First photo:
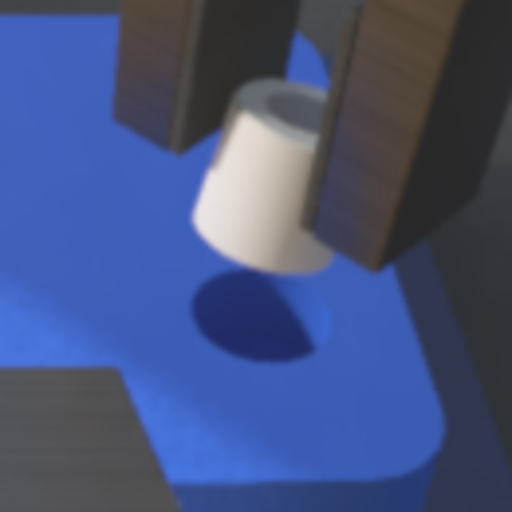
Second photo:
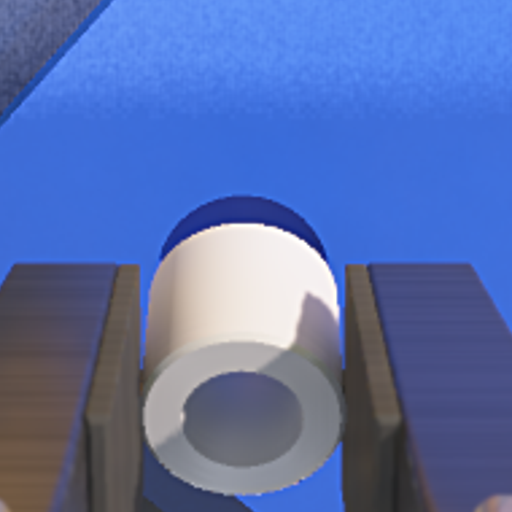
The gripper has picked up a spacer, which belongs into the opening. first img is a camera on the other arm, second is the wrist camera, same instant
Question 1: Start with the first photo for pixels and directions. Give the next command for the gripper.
Tilt the spacer's tail end 7° to the left and 12° nearer to the camera, pivoting on its leading end. Move the spacer 1.4 mm to the right and 2.5 mm further from the camera. Then slide it straight in.
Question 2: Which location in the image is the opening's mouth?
[261, 314]
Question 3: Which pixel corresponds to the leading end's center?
[264, 234]
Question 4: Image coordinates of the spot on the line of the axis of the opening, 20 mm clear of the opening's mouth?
[288, 179]
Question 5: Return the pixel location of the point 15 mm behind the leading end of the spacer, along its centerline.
[305, 116]
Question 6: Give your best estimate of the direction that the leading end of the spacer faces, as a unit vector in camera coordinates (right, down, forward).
[-0.21, 0.83, 0.51]
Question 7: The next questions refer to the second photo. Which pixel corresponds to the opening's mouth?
[243, 278]
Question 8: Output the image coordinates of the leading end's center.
[243, 303]
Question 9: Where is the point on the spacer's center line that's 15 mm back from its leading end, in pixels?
[242, 417]
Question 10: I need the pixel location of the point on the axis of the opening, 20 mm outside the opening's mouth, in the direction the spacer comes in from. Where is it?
[243, 364]
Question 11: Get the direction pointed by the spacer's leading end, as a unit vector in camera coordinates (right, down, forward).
[0.01, -0.51, 0.86]
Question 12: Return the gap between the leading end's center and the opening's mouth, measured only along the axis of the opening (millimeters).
13.7 mm
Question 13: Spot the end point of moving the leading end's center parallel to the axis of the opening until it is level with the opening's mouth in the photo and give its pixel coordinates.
[243, 249]
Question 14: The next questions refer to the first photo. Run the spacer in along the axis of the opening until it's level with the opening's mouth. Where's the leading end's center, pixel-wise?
[245, 326]
